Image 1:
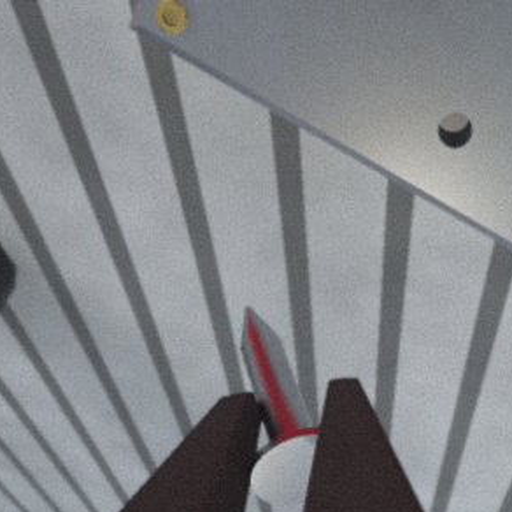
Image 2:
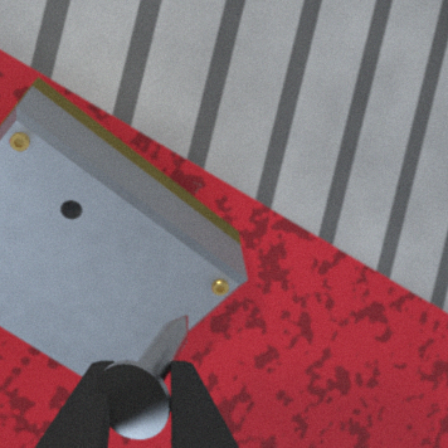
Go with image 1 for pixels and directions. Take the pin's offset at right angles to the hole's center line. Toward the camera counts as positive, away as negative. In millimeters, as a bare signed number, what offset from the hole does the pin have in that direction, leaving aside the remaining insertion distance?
-12.6
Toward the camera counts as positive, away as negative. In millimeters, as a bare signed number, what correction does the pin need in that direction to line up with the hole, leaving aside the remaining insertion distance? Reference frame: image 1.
12.6
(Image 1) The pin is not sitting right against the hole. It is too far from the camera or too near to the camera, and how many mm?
Too far from the camera, by 12.6 mm.
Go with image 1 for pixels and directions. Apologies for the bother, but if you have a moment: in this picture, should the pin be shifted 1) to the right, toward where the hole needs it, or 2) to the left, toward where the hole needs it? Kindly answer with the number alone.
1
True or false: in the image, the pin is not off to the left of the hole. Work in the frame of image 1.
False
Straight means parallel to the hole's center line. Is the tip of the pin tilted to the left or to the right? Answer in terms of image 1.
The tip is tilted to the left.
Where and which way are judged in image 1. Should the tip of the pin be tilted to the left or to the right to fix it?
The tip should be tilted to the right.
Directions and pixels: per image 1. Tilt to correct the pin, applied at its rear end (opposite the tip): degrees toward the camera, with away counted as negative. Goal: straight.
8°
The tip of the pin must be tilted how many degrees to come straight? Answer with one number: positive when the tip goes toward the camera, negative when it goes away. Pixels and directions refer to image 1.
-8°
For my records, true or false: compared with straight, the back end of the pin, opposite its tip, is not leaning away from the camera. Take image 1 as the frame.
False
